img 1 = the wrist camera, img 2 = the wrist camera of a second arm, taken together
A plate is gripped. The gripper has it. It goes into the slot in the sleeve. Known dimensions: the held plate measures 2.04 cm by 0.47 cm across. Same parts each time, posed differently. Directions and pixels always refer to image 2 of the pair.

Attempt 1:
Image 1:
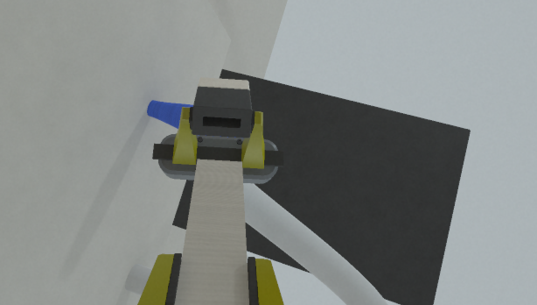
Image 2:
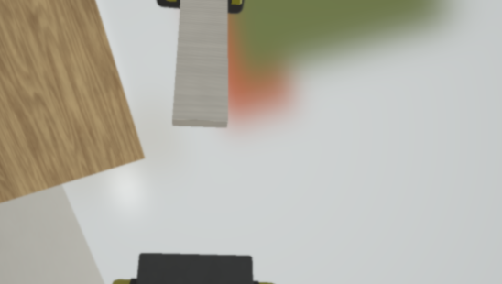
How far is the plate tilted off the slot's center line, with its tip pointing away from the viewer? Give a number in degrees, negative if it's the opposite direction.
0.0
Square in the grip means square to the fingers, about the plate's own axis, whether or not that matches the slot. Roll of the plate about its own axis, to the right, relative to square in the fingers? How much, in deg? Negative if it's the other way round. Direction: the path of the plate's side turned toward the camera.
0.0
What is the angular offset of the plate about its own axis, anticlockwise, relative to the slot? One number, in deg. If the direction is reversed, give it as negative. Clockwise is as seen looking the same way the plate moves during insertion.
0.0
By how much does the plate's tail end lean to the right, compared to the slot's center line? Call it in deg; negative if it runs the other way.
0.0
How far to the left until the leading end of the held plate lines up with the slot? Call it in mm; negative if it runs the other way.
0
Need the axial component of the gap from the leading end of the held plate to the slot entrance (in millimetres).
51 mm

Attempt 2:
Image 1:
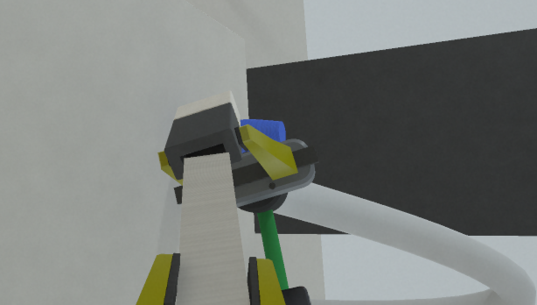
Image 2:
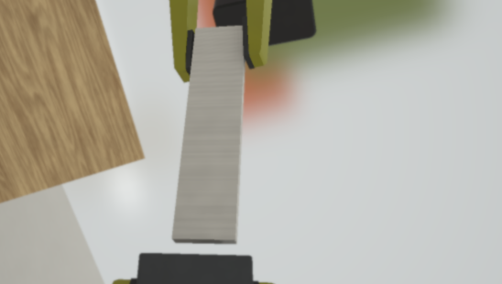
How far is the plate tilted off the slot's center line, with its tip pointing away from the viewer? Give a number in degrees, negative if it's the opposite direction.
3.4
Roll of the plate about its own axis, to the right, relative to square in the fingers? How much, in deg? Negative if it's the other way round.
10.3
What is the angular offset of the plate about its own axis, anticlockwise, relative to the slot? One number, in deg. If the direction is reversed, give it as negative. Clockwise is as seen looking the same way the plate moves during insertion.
-12.2
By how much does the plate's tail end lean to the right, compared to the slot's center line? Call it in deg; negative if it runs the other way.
3.2
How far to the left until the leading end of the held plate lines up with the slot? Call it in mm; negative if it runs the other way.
3
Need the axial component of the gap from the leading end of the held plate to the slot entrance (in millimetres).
7 mm

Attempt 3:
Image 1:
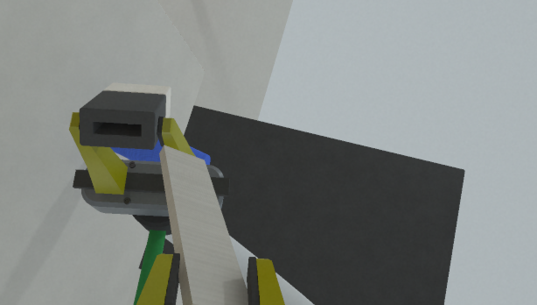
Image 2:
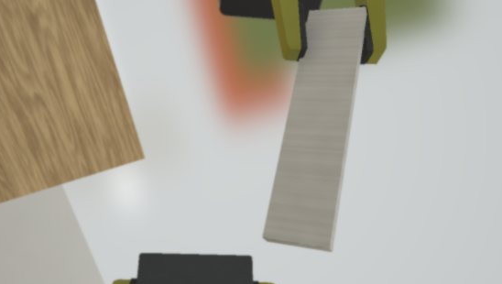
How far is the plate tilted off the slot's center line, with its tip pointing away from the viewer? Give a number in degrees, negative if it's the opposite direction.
7.7
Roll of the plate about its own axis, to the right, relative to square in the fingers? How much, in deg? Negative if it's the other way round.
-25.8
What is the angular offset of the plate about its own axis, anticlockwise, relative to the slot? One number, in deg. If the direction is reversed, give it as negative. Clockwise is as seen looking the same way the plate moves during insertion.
-24.7
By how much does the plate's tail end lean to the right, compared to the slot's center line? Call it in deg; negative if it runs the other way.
14.0
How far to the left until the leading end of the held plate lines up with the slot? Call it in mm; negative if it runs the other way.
31
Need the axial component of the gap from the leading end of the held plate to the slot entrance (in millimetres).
3 mm
